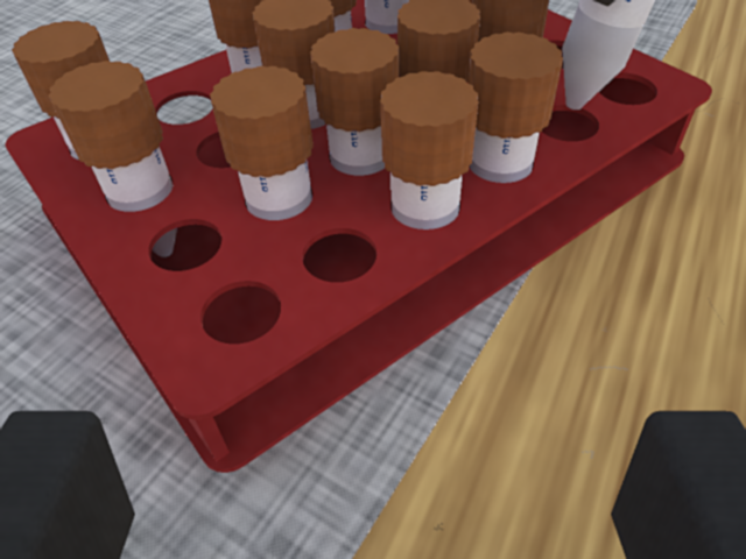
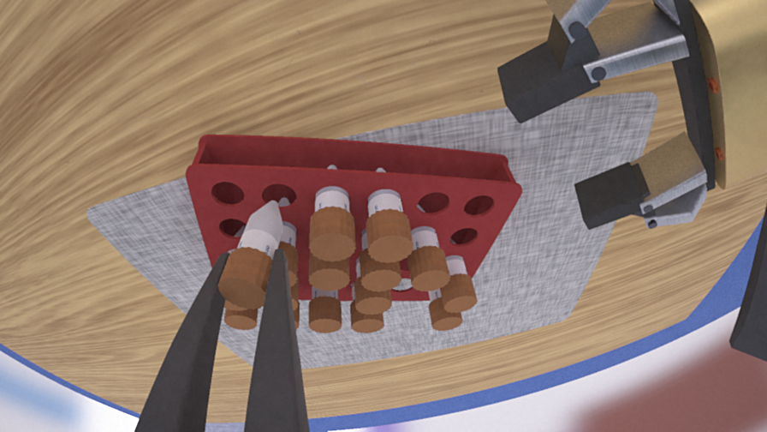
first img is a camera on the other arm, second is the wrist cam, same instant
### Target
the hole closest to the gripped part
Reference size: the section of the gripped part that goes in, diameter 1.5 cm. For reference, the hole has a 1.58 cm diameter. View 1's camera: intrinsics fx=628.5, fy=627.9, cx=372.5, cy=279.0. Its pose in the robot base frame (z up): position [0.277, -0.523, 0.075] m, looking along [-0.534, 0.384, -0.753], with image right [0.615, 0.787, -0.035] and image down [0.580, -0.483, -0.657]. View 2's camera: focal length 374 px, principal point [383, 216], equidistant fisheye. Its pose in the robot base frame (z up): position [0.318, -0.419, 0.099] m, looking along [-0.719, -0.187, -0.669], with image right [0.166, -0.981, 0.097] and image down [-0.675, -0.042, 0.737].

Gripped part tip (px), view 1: [573, 105]
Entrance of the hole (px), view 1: [567, 122]
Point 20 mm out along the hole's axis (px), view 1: [584, 49]
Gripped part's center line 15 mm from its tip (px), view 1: [596, 49]
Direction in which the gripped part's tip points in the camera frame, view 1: [-0.12, 0.67, 0.74]
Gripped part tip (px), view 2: [273, 203]
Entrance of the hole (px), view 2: [279, 196]
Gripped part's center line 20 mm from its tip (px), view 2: [262, 235]
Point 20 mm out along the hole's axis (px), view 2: [274, 231]
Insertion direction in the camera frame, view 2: [-0.10, -0.74, 0.67]
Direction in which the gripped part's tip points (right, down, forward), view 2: [0.02, -0.67, 0.75]
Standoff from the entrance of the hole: 3.7 mm
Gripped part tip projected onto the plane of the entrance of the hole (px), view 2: [274, 197]
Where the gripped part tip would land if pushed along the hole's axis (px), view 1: [570, 117]
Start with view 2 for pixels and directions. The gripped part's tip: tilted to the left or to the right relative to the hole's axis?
Right
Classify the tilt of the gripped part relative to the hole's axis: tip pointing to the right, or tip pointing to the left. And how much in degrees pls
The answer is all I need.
8° right
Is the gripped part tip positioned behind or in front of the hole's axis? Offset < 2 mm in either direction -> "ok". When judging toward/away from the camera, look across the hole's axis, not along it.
ok
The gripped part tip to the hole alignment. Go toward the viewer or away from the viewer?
Toward
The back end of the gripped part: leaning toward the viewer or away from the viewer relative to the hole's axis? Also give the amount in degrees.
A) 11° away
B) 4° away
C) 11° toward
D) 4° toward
D
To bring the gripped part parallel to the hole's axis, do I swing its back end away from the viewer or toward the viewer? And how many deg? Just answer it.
4° away
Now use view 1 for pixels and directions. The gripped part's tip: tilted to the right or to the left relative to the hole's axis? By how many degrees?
8° left
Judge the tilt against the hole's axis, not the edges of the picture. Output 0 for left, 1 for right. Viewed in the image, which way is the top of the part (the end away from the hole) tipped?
1
